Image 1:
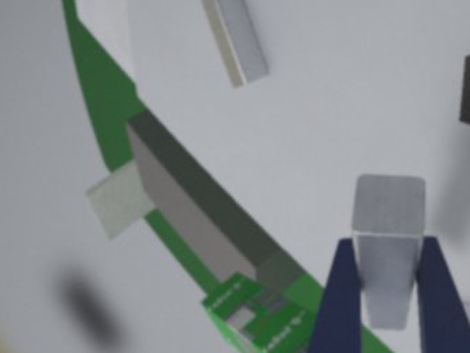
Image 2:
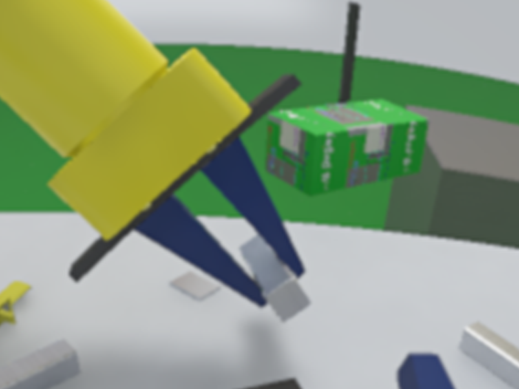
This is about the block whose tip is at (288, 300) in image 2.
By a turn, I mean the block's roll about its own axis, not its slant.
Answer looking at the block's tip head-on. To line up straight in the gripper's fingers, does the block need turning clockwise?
no

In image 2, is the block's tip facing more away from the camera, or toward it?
toward
